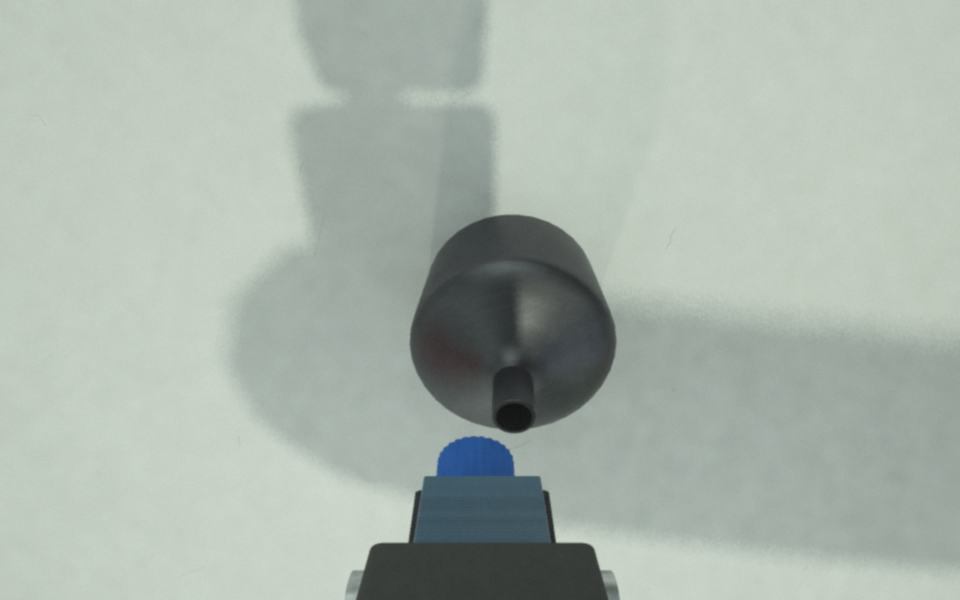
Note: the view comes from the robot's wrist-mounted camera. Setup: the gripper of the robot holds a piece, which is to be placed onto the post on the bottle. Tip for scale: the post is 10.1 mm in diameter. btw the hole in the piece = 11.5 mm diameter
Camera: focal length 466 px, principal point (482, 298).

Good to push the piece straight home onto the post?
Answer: No. Swing the piece's rear end 2.3° to the left and 2.8° nearer to the camera, pivoting on its leading end. Shift the piece 8 mm to the right. Then slide it straight on.

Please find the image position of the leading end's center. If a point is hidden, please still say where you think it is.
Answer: (475, 462)

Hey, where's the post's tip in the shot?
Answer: (513, 417)

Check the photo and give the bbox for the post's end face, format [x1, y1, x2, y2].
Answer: [491, 400, 536, 434]

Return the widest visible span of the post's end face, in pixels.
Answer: 45 px

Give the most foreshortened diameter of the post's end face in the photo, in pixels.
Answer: 34 px

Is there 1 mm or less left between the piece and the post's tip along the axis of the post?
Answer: No

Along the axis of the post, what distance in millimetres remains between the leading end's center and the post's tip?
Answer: 14 mm

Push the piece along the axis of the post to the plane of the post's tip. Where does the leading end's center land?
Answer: (478, 415)

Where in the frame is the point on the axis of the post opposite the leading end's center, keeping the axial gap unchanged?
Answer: (515, 465)

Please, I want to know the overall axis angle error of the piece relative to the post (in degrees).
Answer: 3.6°
